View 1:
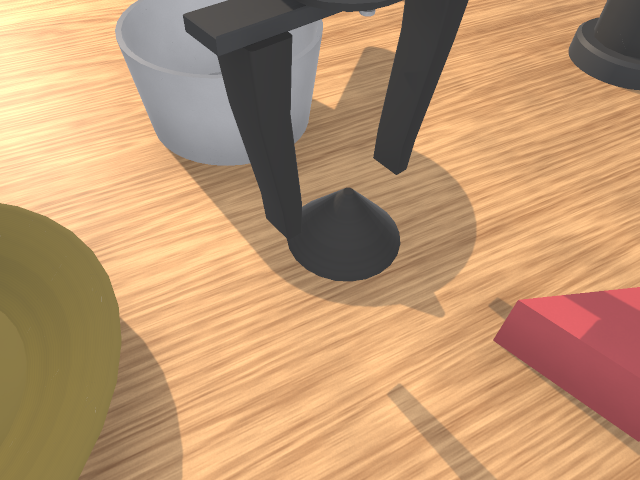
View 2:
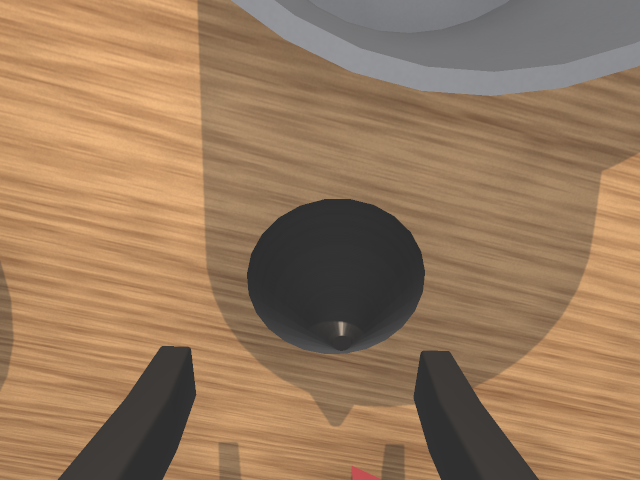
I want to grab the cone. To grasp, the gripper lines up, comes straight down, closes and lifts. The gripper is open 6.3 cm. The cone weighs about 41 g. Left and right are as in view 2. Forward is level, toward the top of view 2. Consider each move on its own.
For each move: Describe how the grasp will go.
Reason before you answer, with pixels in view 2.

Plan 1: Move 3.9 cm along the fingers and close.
Open fingertips: [221, 298] and [393, 301]
Their height above the table: 0.6 cm
Way in: a finger hits the cone at [398, 308].
Answer: A finger hits the cone on the way in.

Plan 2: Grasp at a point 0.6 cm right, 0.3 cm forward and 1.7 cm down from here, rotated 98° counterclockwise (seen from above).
Open fingertips: [314, 237] and [334, 402]
Their height above the table: 2.7 cm
Way in: clear.
The fingers overlap it by 0.9 cm from their tips.
They meet a corner or a slope.
That's too steep for friction to hold.
Answer: It slips out of the fingers as they lift.
